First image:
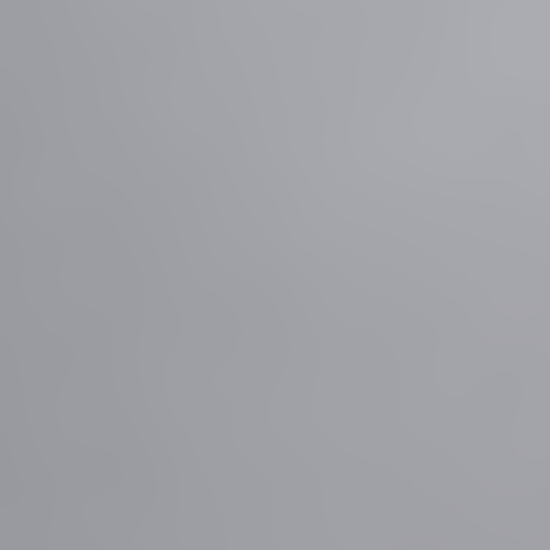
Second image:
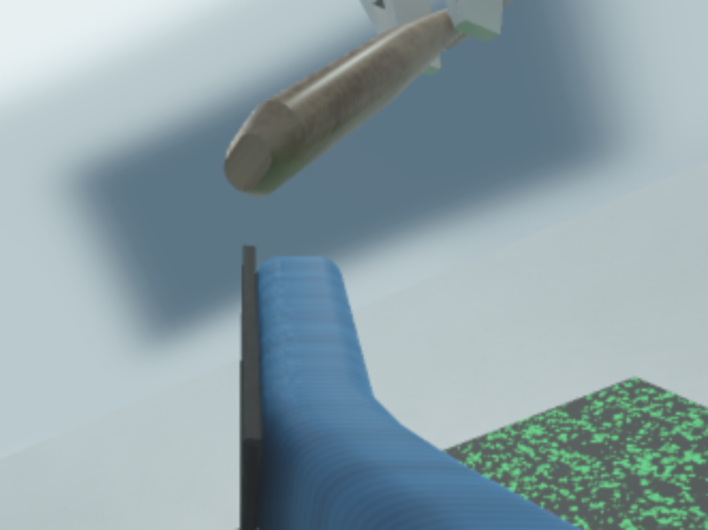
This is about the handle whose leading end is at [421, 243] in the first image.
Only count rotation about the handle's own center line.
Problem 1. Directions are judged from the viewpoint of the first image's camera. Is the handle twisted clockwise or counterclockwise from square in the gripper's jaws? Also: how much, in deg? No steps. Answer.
clockwise, 16 degrees
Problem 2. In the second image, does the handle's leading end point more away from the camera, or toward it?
toward
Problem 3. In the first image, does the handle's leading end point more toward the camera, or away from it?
away
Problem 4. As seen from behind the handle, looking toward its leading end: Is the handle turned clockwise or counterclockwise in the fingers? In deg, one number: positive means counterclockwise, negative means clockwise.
-16
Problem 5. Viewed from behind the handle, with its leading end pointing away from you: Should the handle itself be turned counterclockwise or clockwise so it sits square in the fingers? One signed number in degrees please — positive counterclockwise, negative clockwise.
+16
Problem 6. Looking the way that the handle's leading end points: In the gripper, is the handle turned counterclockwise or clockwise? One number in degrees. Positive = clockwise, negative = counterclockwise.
+16
